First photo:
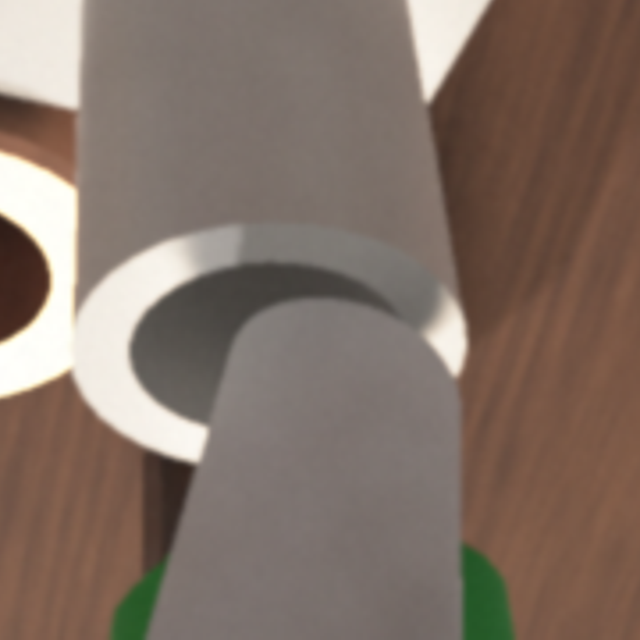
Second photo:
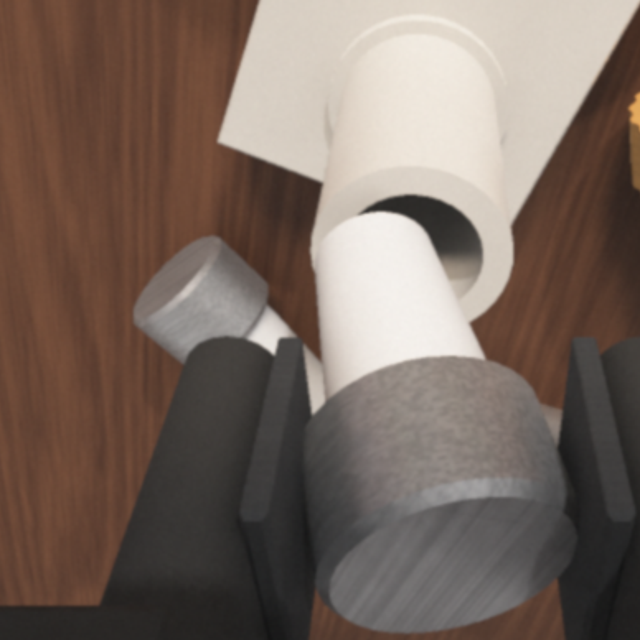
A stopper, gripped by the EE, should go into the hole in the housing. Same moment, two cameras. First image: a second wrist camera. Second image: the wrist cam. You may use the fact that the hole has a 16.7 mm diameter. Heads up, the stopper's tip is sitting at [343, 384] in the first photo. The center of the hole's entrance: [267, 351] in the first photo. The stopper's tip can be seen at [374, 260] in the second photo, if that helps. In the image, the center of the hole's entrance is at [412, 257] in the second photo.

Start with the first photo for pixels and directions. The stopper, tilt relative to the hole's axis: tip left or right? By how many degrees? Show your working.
Tip at [343, 384]
10 mm back along its center line: [320, 548]
If it were straight, that would be at [361, 564]
The difference has a component of 40.2 px left
At about 18.59 px/mm, that's 40.2 / 18.59 = 2.2 mm
Its tail end leans asin(2.2 / 10) = 13° that way, so its tip points right
Answer: Right, 13°

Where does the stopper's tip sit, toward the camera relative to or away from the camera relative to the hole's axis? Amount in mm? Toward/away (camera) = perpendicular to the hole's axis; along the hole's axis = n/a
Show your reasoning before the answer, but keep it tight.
The first photo: tip at [343, 384], hole at [267, 351]
The second photo: tip at [374, 260], hole at [412, 257]
Let g be the gap along the axis, d the offset away from the first photo's camera, and s the offset to the right in the first photo
s ≈ 4.3 mm
In the first photo it looks 1.9 mm out along the axis: 0.84 g + 0.54 d - 0.01 s = 1.9
In the second photo it looks 0.6 mm out along the axis: 0.55 g - 0.83 d + 0.04 s = 0.6
Solving: g = 1.9 mm, d = 0.7 mm
Answer: Away, 0.7 mm

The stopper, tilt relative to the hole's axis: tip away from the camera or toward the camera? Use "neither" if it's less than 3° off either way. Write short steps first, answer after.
If it were straight, the stopper would be seen about 58° from end-on
It's seen about 52° from end-on
Its tail end leans 58 - 52 = 6° toward the camera, so its tip points away from the camera
Answer: Away
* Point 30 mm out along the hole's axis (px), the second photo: [404, 442]
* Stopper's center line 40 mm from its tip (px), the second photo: [455, 567]
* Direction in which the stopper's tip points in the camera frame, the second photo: [-0.22, -0.71, 0.67]
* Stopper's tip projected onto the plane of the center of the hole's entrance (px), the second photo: [375, 252]
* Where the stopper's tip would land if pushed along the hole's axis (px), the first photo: [339, 354]

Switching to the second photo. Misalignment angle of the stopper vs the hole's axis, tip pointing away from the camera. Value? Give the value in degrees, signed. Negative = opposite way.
-6

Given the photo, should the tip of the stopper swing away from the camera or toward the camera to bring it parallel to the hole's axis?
Away
